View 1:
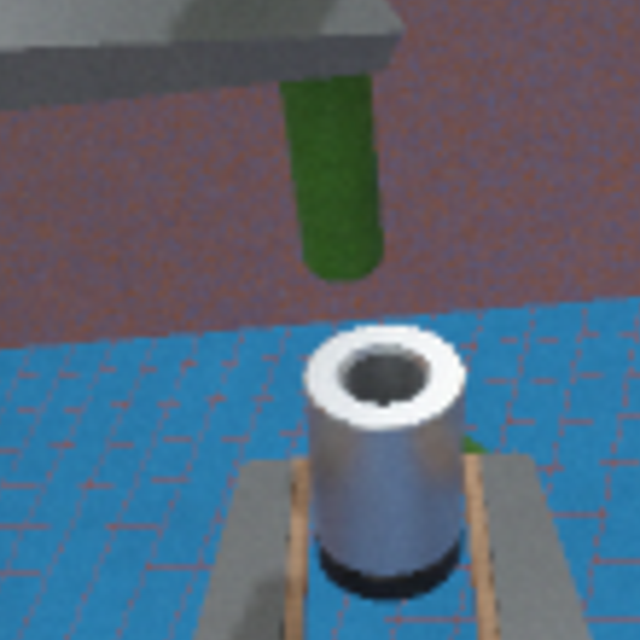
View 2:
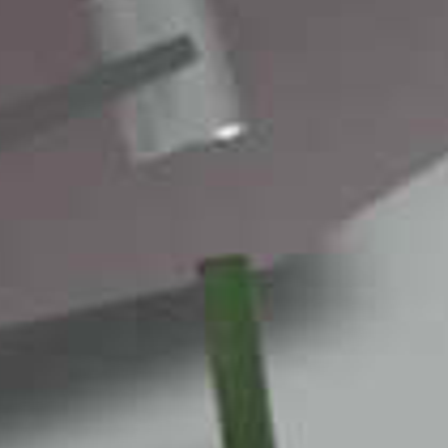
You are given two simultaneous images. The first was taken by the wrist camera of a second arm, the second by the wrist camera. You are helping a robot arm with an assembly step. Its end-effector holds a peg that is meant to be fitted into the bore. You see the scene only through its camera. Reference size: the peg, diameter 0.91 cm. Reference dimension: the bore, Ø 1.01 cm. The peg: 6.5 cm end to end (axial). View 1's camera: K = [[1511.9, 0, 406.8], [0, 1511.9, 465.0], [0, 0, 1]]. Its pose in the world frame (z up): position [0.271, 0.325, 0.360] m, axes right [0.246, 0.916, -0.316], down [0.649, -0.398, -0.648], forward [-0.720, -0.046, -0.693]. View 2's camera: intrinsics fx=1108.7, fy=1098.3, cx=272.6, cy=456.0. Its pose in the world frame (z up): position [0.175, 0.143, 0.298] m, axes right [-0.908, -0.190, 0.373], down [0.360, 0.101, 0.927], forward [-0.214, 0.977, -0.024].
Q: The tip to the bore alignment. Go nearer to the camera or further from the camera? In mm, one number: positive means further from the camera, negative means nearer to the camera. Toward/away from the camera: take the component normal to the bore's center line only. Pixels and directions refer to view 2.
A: 4.6
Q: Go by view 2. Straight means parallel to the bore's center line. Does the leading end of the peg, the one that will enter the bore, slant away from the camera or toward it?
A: away
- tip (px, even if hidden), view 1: (344, 259)
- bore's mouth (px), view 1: (384, 373)
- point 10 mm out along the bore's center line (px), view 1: (382, 308)
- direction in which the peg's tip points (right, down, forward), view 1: [0.04, 0.58, 0.81]
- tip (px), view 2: (221, 256)
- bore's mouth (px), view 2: (188, 145)
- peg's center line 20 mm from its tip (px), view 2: (238, 375)
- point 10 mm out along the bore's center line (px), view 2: (206, 204)
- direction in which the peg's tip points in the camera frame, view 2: [-0.14, -0.98, -0.16]
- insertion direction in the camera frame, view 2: [-0.28, -0.92, -0.28]
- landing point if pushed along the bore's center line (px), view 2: (188, 145)
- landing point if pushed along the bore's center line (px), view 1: (350, 385)
